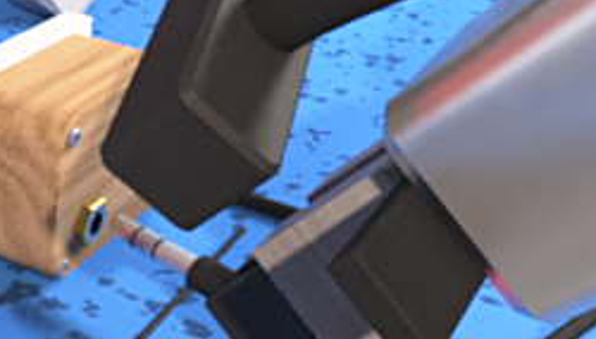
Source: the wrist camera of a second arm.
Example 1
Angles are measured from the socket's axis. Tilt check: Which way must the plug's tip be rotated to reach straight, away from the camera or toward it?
The tip must be rotated 13.8° toward the camera.

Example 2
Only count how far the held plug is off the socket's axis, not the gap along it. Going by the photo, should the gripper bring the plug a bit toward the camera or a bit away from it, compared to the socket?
A bit away from the camera, 4 mm.

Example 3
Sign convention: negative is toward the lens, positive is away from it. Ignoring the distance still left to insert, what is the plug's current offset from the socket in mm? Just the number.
-4

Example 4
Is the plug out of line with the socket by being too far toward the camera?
Yes

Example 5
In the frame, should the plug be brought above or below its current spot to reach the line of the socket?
Below

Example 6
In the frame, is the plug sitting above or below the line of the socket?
Above

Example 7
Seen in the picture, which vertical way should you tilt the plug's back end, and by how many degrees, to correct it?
Up, 8.7°

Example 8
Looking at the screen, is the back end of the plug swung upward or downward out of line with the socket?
downward

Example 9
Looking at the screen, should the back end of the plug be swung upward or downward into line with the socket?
upward
